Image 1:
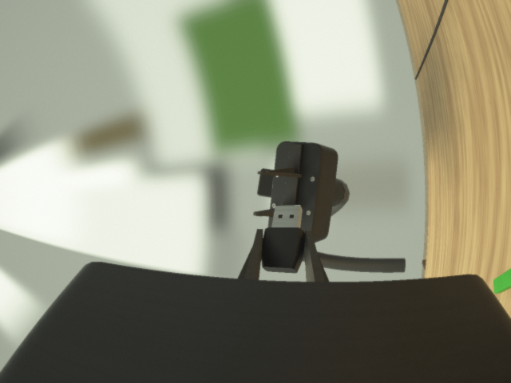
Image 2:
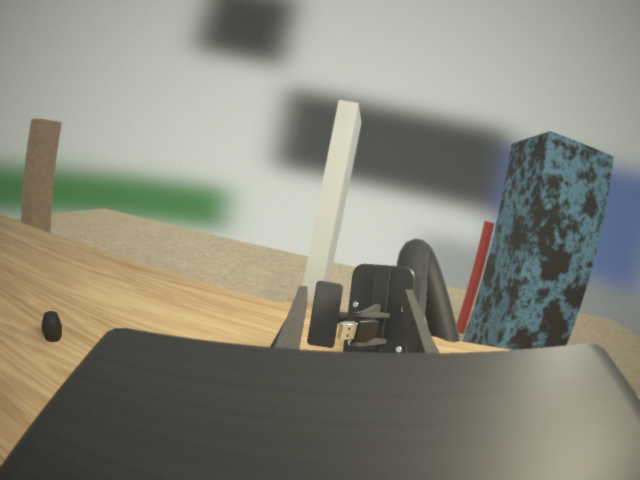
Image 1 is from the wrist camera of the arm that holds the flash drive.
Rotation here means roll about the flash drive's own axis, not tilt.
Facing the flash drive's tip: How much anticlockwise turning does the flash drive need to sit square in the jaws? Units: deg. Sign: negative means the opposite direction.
18
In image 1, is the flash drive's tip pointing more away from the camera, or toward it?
away
